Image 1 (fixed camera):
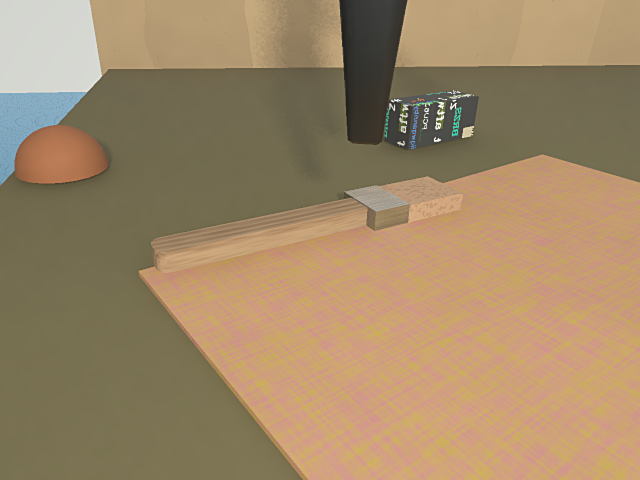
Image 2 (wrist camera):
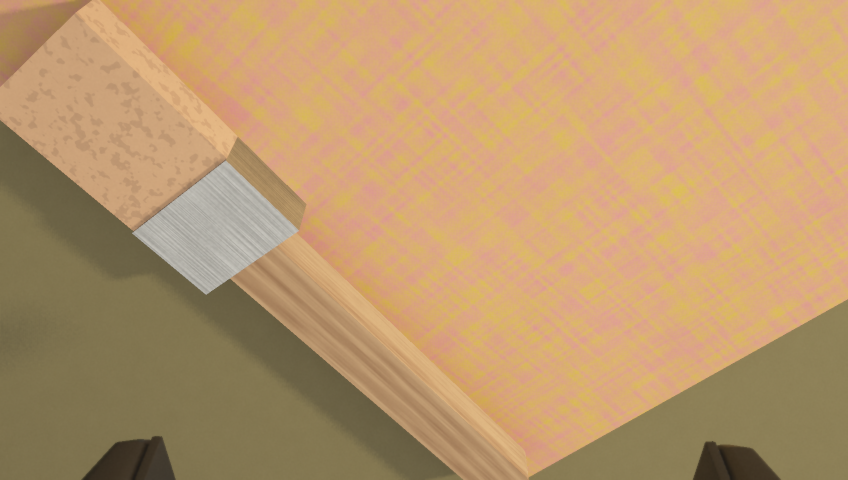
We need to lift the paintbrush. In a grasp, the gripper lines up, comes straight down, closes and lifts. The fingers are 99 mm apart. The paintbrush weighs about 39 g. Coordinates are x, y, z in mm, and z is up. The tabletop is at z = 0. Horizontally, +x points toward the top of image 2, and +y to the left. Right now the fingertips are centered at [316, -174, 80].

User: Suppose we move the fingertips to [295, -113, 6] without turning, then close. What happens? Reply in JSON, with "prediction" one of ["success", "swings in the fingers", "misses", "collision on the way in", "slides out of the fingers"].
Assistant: {"prediction": "success"}
